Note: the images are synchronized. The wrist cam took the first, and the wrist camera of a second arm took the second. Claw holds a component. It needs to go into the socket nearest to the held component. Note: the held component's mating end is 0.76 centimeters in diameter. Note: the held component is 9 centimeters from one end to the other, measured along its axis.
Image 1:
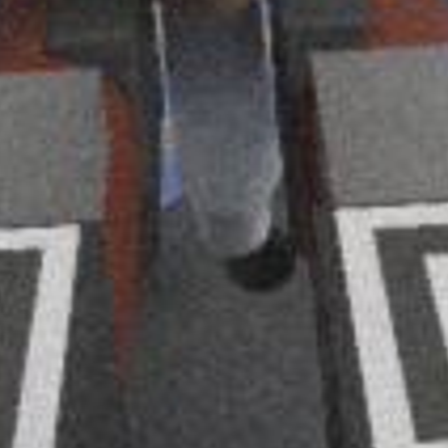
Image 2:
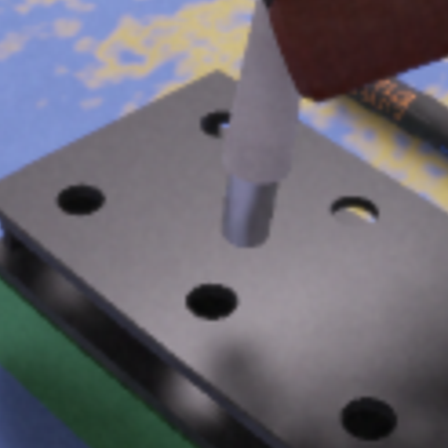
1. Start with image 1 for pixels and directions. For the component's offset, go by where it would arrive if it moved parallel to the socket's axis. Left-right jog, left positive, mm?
-2.5 mm

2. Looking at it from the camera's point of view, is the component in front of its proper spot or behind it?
front

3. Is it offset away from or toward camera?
Toward

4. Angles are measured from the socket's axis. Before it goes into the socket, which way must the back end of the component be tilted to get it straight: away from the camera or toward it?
The back end must be tilted 6° away from the camera.
